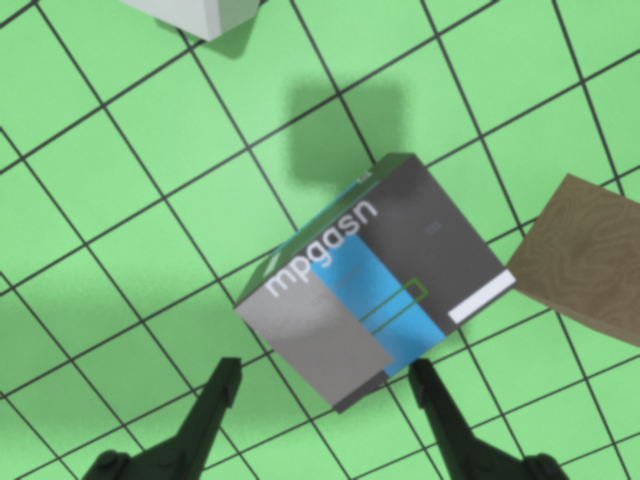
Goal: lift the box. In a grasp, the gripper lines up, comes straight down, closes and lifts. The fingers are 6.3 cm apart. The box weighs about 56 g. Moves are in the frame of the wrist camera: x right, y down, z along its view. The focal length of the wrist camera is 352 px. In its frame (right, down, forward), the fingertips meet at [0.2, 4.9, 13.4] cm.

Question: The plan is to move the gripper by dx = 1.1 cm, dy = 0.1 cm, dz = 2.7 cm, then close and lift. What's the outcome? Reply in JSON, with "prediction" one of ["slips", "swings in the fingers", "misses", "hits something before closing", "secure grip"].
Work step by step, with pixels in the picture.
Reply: Open fingertips: [278, 349] and [416, 350]
Their height above the table: 1.8 cm
Way in: clear.
The fingers overlap it by 3.0 cm from their tips.
They meet a corner or a slope.
That's too steep for friction to hold.
Answer: {"prediction": "slips"}
